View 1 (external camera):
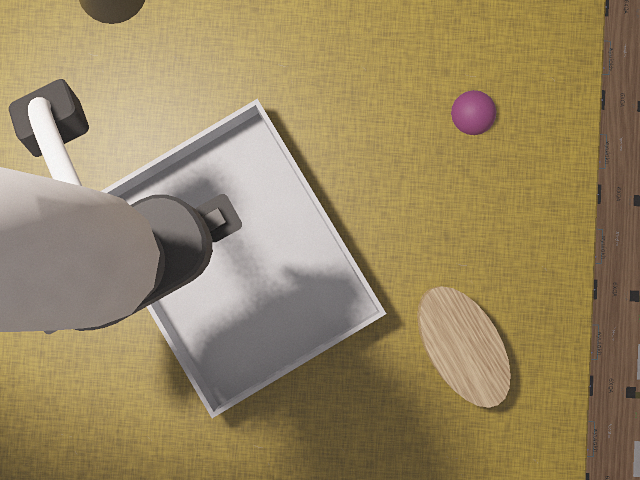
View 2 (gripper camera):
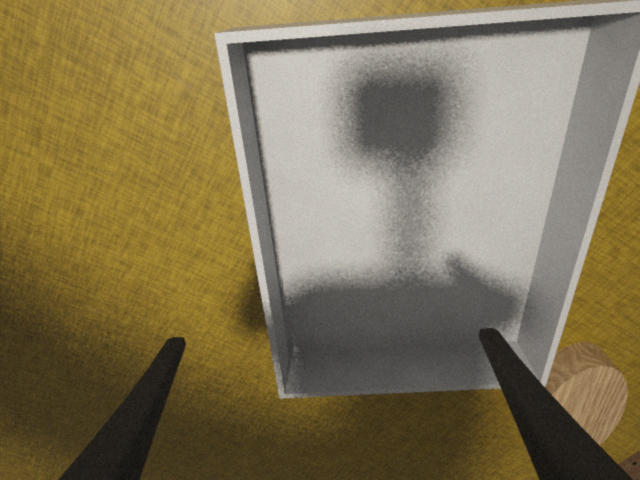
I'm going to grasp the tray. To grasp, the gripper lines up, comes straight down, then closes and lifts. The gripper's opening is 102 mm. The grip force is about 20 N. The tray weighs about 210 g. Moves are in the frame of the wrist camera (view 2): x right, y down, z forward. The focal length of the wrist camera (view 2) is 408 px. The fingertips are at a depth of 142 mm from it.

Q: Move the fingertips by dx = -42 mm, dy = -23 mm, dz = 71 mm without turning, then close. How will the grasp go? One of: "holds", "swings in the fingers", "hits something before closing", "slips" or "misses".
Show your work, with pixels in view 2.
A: Open fingertips: [150, 263] and [345, 256]
Their height above the table: 45 mm
Way in: clear.
Between the pads: nothing. They close 4 mm short of it.
Answer: misses
